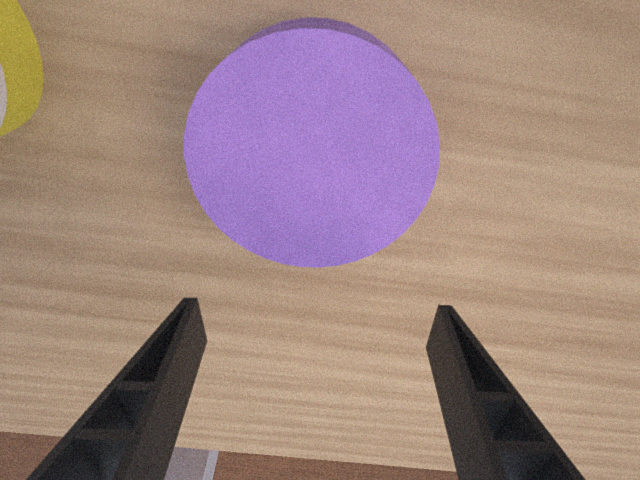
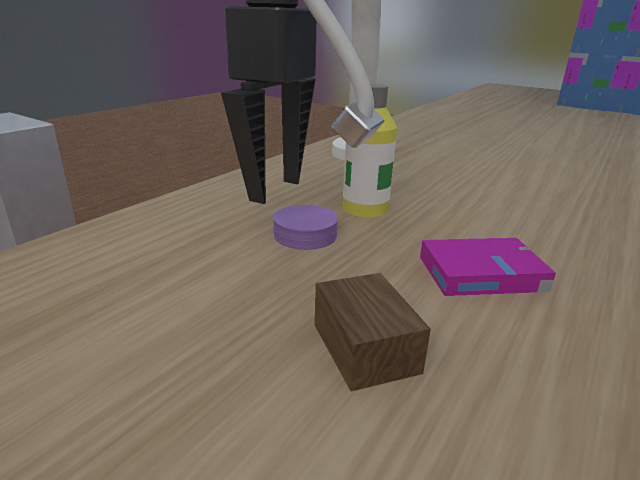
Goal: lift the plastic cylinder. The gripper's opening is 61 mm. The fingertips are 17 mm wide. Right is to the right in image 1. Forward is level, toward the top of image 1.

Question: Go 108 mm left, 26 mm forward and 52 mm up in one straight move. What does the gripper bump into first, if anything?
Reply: Nothing
